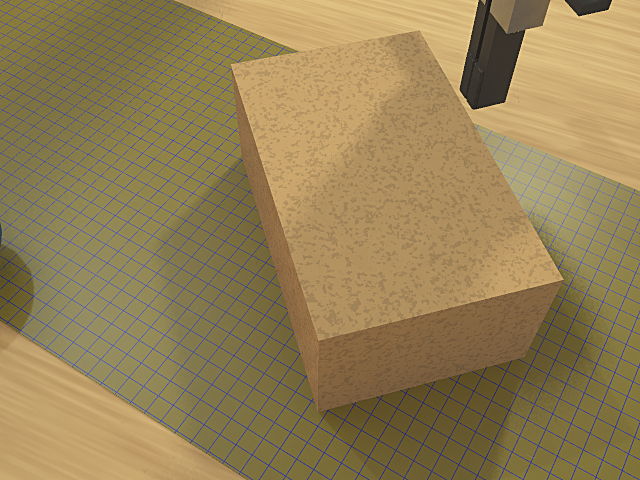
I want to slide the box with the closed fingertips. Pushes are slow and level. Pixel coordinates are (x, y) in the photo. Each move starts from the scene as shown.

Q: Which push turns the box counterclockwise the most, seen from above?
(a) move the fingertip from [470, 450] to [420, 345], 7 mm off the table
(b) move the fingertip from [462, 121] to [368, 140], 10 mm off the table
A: (b)

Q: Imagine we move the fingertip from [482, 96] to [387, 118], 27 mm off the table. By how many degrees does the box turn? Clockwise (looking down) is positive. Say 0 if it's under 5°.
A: -14

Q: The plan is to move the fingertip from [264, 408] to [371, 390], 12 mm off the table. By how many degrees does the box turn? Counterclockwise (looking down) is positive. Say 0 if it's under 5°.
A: 15

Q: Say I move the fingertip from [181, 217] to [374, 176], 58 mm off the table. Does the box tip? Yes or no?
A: No

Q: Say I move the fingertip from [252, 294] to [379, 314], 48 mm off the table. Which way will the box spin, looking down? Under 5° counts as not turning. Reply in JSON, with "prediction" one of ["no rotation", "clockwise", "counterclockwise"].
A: {"prediction": "counterclockwise"}

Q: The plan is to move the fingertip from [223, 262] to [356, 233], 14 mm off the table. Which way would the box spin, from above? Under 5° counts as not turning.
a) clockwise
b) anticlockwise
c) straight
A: c

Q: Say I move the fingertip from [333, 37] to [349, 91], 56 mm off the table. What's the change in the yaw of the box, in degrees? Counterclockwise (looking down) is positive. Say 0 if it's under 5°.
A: 0

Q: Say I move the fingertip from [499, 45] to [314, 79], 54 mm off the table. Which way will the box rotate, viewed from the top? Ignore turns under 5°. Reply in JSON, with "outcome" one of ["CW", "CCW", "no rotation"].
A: {"outcome": "CCW"}

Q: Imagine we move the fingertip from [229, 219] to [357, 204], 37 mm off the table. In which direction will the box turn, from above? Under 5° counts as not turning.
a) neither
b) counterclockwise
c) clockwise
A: a

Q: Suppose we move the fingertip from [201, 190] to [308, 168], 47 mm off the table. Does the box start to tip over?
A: No.

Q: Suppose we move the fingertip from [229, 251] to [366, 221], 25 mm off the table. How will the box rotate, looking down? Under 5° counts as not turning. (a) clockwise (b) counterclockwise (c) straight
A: c

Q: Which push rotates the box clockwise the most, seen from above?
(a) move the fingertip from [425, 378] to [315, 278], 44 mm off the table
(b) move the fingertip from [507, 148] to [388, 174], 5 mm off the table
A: (a)
